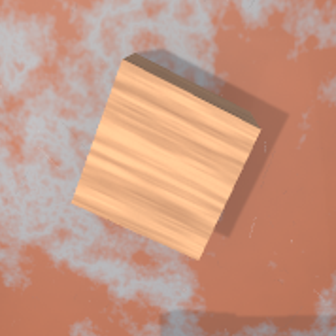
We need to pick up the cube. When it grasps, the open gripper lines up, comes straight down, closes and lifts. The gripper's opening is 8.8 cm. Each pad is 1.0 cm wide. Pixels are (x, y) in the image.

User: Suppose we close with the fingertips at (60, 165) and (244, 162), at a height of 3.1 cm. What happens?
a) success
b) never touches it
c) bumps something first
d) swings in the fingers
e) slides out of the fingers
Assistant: a
